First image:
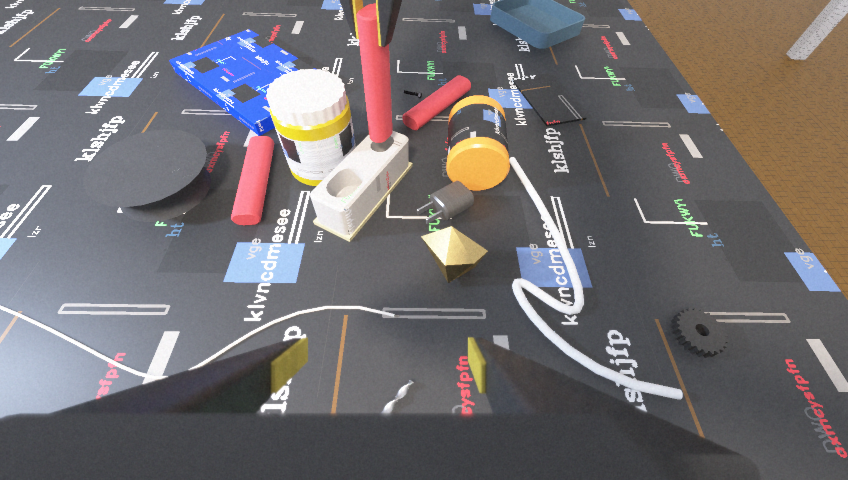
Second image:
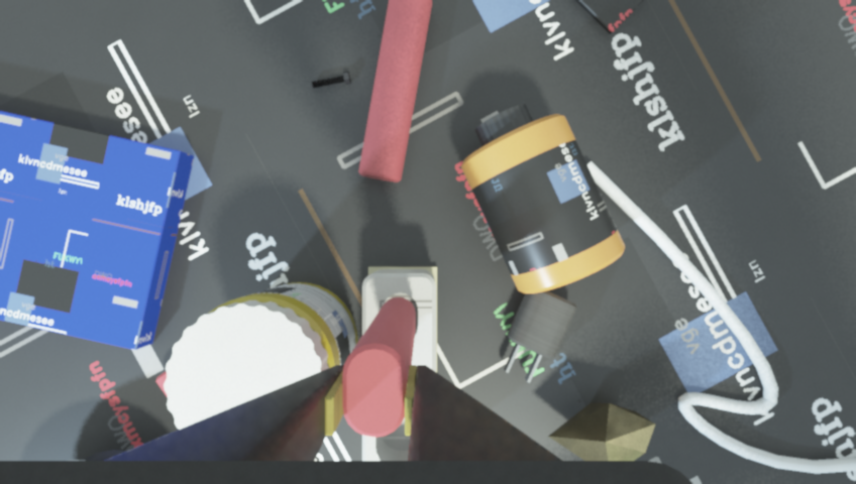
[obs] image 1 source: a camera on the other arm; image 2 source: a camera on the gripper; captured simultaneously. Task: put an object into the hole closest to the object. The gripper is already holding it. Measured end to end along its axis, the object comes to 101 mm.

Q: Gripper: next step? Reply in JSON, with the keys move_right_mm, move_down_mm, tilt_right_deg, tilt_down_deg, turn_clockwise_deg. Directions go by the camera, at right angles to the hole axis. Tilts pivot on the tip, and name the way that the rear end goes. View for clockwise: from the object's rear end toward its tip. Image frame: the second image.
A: {"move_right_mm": 0.5, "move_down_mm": -0.1, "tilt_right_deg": 0, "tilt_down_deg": 0, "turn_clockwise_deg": 0}
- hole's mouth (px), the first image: (382, 143)
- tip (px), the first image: (381, 135)
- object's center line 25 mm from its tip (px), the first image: (379, 110)
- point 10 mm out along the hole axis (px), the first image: (381, 134)
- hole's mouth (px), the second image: (400, 318)
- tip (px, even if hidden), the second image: (398, 321)
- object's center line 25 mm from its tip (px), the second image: (394, 332)
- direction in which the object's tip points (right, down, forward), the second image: [0.00, 0.00, 1.00]
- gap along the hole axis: 8.7 mm
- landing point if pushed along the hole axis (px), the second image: (399, 318)
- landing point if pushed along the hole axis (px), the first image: (381, 143)
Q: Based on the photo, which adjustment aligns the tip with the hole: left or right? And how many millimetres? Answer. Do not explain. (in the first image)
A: 0.4 mm right
